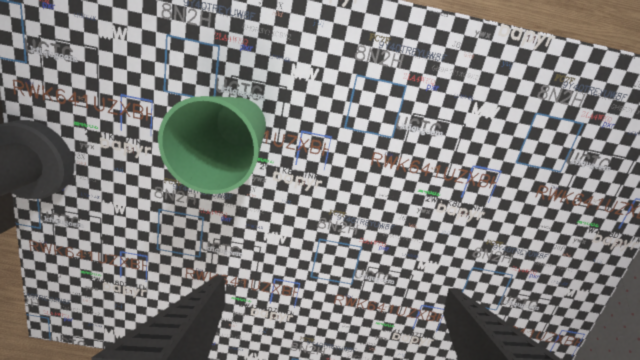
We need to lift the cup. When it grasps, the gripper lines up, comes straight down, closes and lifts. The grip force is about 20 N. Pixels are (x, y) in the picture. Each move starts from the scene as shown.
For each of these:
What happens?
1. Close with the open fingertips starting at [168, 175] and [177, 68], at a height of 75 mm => It slips out as the fingers close.
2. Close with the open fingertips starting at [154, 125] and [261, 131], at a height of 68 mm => A finger hits the cup on the way in.
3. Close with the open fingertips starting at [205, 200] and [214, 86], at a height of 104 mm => It's held firmly, and lifts cleanly.
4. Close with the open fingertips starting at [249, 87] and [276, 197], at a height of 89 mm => A finger catches its edge, and pushes it aside.
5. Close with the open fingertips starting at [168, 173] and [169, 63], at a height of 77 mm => It slips out as the fingers close.
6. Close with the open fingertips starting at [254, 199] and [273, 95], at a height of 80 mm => It slips out as the fingers close.
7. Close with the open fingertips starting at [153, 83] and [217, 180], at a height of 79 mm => A finger hits the cup on the way in.
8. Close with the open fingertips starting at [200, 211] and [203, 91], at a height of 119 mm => The fingers miss it, and close on air.
